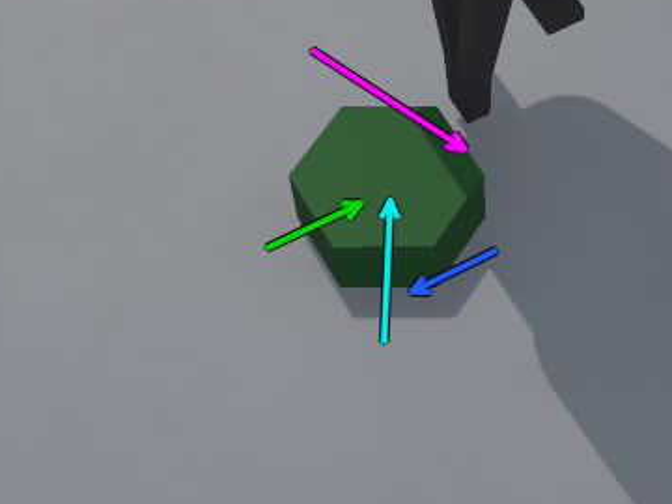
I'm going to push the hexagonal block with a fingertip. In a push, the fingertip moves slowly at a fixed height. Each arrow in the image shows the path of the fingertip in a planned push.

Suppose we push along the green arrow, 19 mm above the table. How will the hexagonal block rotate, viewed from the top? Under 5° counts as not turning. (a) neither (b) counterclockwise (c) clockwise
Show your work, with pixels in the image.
The push goes from (268, 247) to (360, 203).
In the image, it goes mostly right.
The center of mass is at (388, 196). Projected to the push's height, it's at (387, 187).
The push's line passes through the center of mass.
Pushing right, through the center of mass, slides it with almost no turn.
Answer: a
